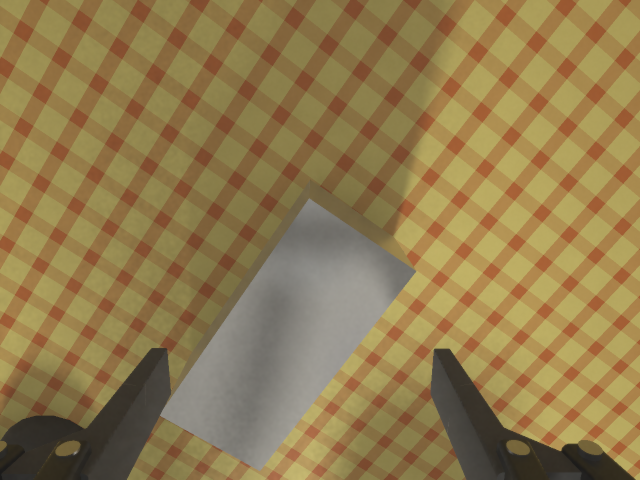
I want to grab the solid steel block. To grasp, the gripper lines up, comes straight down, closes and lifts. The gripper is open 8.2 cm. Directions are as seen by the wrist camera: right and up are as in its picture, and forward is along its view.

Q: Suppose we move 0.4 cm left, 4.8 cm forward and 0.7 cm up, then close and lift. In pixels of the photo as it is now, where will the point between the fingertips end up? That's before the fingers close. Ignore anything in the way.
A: (296, 322)

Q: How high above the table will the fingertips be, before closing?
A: 2.7 cm

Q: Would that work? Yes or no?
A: No

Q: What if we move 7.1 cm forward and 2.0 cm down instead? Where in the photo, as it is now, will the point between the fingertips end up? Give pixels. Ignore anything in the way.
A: (307, 370)

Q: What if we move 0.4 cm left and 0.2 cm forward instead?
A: (288, 369)
